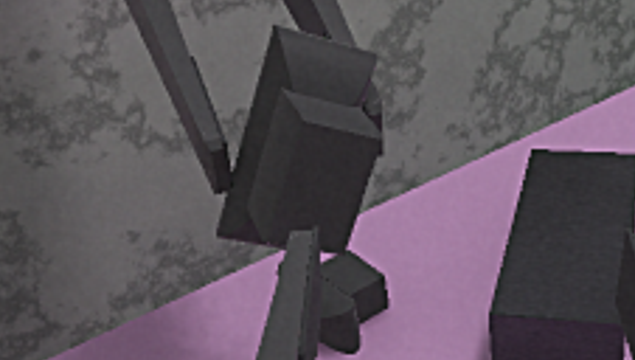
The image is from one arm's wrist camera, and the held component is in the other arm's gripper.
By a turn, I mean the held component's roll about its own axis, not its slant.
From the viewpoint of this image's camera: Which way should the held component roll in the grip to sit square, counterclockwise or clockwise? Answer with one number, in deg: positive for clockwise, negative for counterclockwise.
-26.0
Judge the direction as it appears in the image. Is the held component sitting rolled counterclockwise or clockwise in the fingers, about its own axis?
Clockwise
